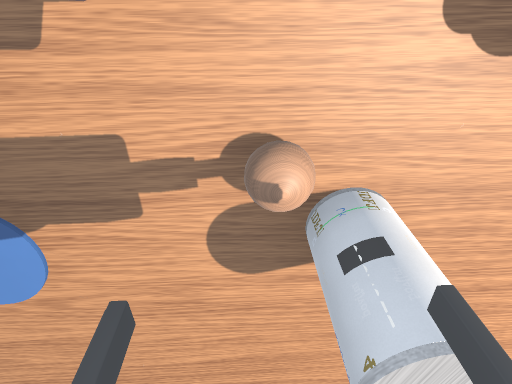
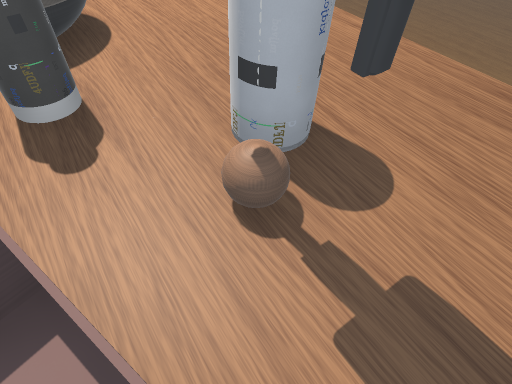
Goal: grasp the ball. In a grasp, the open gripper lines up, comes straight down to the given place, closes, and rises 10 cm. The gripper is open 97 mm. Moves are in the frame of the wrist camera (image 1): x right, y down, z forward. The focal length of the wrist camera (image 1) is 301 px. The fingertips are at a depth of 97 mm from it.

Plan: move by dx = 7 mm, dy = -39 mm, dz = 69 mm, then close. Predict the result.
It slips out of the fingers as they lift.

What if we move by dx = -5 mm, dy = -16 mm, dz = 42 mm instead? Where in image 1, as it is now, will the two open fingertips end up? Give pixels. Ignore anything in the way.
[159, 240] and [367, 231]

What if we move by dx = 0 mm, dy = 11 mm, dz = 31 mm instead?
[162, 309] and [388, 298]

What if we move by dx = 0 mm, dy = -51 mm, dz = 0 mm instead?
[132, 151] and [430, 140]

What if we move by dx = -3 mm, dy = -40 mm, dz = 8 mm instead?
[132, 188] and [409, 177]

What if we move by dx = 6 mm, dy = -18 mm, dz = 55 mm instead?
[188, 232] and [379, 224]

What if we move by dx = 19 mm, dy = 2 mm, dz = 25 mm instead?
[203, 291] and [441, 280]

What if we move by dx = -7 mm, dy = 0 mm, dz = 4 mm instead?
[116, 307] and [403, 293]

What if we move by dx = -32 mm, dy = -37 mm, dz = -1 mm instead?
[29, 197] and [335, 185]
